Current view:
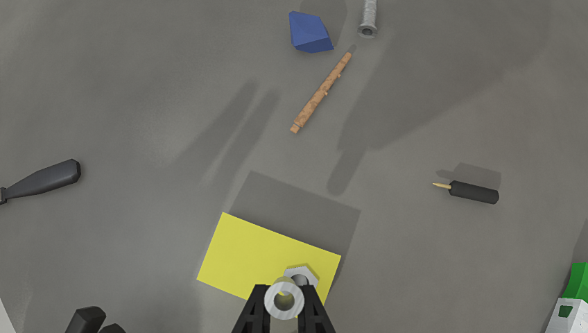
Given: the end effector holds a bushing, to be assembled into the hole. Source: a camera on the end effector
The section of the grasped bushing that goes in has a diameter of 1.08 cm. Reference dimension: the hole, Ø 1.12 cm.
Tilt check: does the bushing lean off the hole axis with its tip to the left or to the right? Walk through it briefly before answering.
Tip at (284, 287)
30 mm back along its center line: (284, 299)
If it were straight, that would be at (286, 295)
The difference has a component of 2.4 px to the left
At about 2.68 px/mm, that's 2.4 / 2.68 = 0.9 mm
Its rear end leans asin(0.9 / 30) = 2° that way, so its tip points to the right
Answer: right
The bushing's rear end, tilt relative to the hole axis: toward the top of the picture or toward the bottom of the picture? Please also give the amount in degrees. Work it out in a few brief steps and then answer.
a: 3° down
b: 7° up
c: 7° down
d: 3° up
Tip at (284, 287)
30 mm back along its center line: (284, 299)
If it were straight, that would be at (286, 295)
The difference has a component of 4.5 px toward the bottom of the picture
At about 2.6 px/mm, that's 4.5 / 2.6 = 1.7 mm
Its rear end leans asin(1.7 / 30) = 3° that way, so its tip points toward the top of the picture
Answer: a
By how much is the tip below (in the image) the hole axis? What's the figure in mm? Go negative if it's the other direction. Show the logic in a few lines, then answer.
Tip at (284, 287), hole at (298, 284)
Gap along the axis ≈ 15.7 mm
Pushed straight in, it lands at (283, 284)
Its miss has a component of 0.2 px toward the top of the picture
Scale that way ≈ 1.92 px/mm
Offset = 0.2 / 1.92 = 0.1 mm
Answer: -0.1
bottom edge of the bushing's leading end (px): (284, 298)
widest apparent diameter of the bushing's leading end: 23 px
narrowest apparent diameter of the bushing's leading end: 22 px
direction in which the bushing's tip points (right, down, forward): [-0.03, 0.21, 0.98]
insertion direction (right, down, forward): [-0.06, 0.26, 0.96]
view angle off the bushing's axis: 9°
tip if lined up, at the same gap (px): (300, 287)
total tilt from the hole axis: 4°
